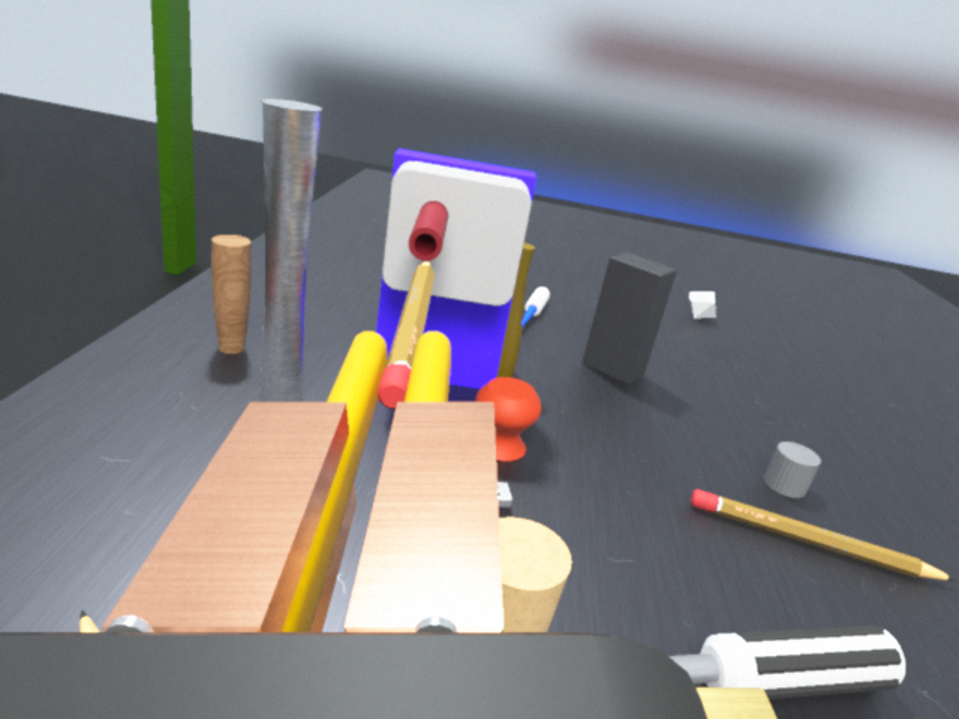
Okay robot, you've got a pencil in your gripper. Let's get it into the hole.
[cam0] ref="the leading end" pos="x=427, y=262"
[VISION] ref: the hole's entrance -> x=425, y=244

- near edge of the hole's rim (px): x=428, y=233
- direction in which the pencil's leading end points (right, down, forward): [0.00, -0.42, 0.91]
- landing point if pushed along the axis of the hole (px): x=428, y=256
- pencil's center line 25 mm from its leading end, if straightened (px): x=422, y=282
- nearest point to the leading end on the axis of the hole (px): x=423, y=249

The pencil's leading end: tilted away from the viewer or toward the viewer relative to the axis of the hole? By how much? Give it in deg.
1° away

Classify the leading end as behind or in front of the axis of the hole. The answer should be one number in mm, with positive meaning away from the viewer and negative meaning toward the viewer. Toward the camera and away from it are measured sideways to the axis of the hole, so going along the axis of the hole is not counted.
4.7

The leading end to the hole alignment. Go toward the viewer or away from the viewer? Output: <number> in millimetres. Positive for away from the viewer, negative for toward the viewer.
-4.7

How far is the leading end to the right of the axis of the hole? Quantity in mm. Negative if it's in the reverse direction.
2.7

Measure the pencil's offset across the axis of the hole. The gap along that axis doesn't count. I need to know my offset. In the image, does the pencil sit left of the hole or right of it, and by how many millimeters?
Right of it, 2.7 mm

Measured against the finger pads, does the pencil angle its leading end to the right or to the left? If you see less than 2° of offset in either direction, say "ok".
ok
